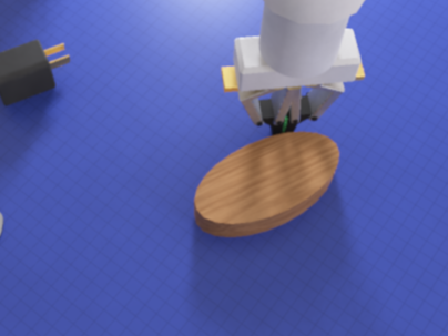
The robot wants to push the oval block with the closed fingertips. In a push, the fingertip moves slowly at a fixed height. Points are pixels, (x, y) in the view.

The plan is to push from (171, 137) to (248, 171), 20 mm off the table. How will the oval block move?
It slides along with almost no turn.
